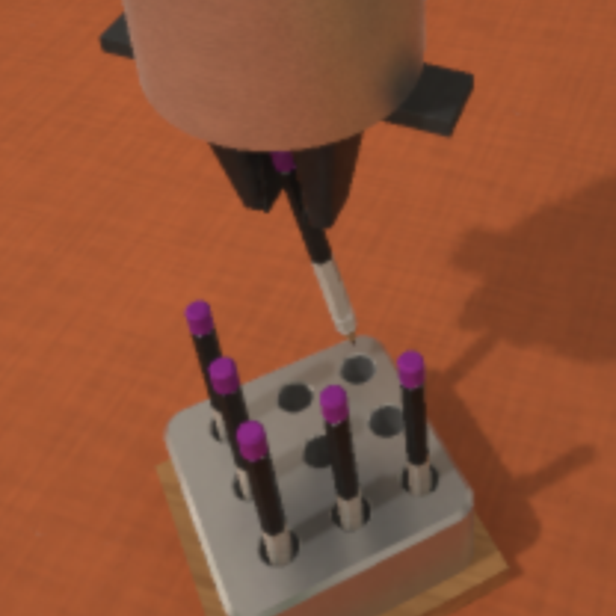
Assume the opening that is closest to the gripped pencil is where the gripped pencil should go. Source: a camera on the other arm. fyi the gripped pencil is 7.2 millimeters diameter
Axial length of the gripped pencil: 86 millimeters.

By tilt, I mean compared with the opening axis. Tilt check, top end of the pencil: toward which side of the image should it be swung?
Right

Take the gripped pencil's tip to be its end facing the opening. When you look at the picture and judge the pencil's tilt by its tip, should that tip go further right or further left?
The tip should go further left.

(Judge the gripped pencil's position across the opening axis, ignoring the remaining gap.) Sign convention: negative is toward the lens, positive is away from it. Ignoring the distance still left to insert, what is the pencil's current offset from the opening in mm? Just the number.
2.6

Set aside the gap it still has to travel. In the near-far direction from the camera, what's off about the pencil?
It's too far from the camera.

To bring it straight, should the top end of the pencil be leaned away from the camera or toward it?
Lean it 4 degrees toward the camera.

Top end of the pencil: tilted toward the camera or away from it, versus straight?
Away

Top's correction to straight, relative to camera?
4° toward the camera.
